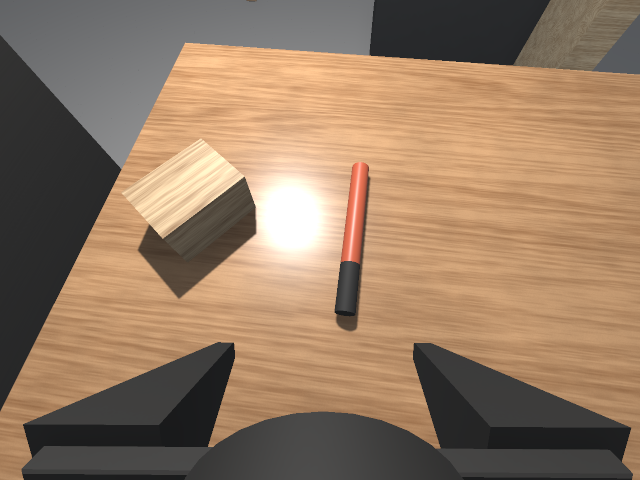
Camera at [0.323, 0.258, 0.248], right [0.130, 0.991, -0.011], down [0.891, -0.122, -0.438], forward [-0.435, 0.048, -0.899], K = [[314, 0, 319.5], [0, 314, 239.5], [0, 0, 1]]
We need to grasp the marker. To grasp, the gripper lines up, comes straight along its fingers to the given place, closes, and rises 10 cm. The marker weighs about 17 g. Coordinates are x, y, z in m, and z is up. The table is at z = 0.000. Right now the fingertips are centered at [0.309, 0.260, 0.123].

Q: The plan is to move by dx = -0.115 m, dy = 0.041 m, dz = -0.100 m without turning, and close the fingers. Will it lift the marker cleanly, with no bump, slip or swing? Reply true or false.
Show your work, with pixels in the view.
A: Open fingertips: [313, 212] and [394, 212]
Their height above the table: 0.023 m
Way in: clear.
Between the pads: nothing. They close 0.007 m short of it.
Answer: false

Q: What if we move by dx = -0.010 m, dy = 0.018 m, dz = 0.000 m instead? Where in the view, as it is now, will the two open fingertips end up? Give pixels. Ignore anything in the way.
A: [280, 316] and [451, 316]

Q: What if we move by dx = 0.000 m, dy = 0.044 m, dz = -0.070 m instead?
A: [341, 354] and [456, 354]
